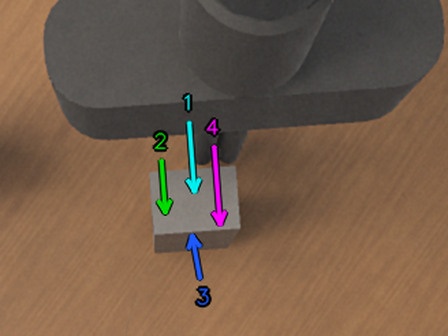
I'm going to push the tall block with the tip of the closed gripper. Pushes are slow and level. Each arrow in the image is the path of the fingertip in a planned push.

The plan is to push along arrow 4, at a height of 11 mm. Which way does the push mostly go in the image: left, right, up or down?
down

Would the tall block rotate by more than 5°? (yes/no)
yes
